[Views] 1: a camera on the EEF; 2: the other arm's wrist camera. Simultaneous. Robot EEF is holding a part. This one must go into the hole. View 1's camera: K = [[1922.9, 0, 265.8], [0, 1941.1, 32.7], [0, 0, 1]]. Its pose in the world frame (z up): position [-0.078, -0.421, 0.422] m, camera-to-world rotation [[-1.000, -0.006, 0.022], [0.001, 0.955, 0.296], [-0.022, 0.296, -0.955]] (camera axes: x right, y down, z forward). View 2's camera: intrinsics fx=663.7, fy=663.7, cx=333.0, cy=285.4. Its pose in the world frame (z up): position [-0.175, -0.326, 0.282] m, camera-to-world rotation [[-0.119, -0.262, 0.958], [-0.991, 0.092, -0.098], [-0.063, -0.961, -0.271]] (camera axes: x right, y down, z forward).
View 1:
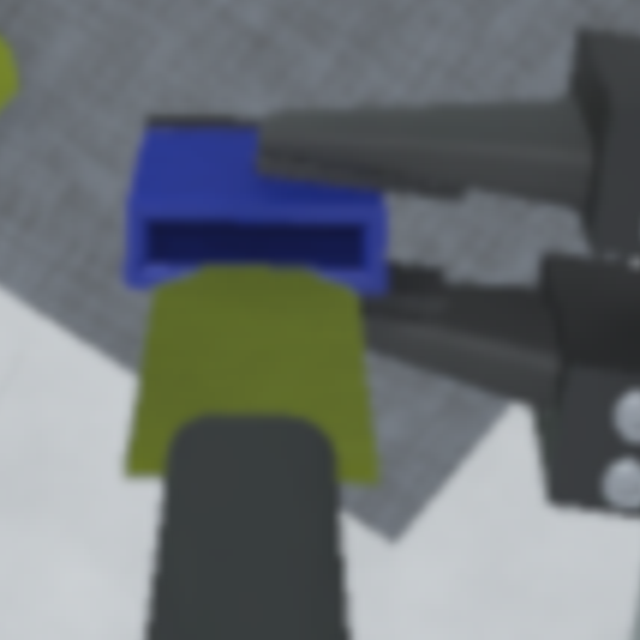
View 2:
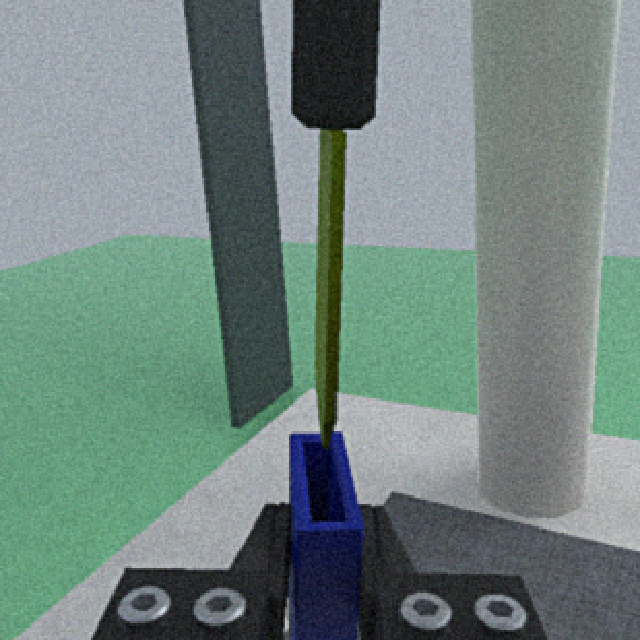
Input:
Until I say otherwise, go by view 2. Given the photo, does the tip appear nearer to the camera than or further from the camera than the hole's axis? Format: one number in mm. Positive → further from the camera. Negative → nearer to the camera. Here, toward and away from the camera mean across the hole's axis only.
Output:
0.0
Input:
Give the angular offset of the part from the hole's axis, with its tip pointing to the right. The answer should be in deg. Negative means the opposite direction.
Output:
0
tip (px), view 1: (255, 271)
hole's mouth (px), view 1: (255, 247)
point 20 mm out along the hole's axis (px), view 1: (254, 308)
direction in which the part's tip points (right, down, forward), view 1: [0.00, -0.21, 0.98]
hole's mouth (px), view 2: (322, 474)
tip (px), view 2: (323, 433)
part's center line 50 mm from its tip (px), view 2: (331, 136)
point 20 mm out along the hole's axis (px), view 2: (325, 369)
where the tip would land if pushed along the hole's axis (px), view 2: (322, 474)
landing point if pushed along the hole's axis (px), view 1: (255, 247)
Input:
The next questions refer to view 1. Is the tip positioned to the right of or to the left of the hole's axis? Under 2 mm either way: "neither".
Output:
neither
